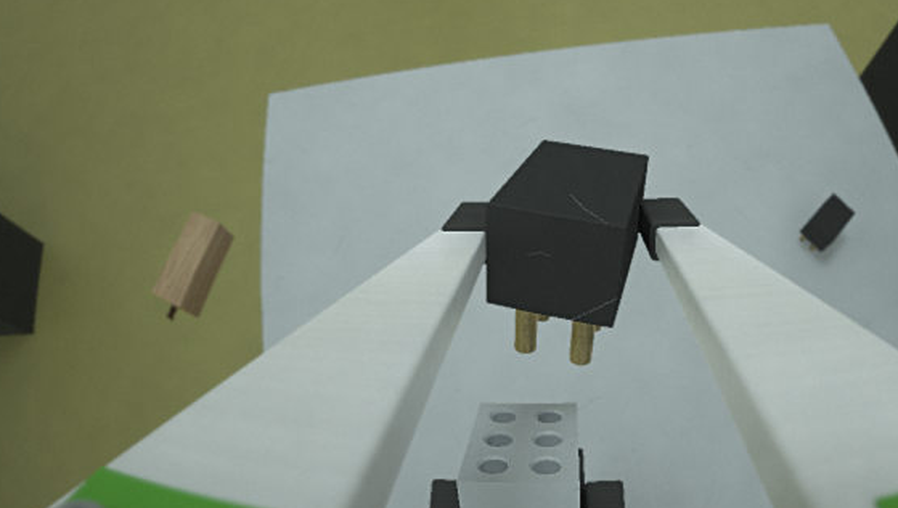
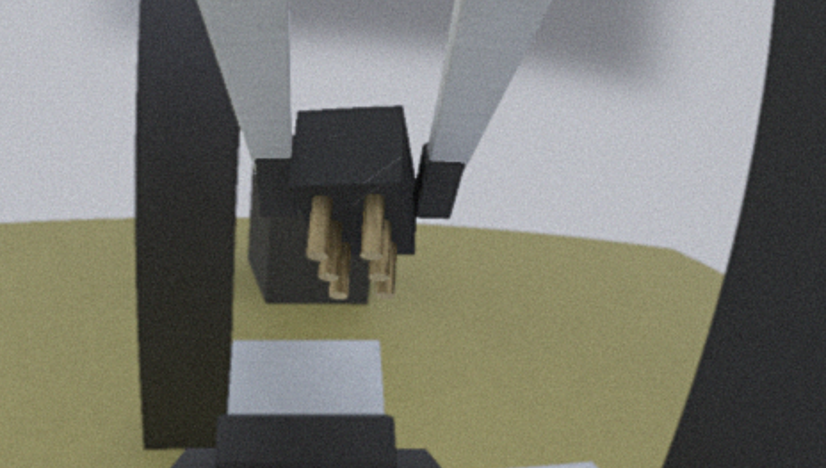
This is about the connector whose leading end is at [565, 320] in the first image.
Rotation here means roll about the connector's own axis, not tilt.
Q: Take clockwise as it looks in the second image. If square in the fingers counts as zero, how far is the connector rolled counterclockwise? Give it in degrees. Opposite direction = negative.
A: 14
